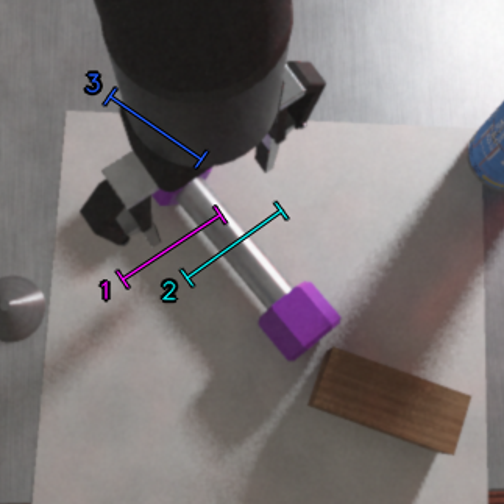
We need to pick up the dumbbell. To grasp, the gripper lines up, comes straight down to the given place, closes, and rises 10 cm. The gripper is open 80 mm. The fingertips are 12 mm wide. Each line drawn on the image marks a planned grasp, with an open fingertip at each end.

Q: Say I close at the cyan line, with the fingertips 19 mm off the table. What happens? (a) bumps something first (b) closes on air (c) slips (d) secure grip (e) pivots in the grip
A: d
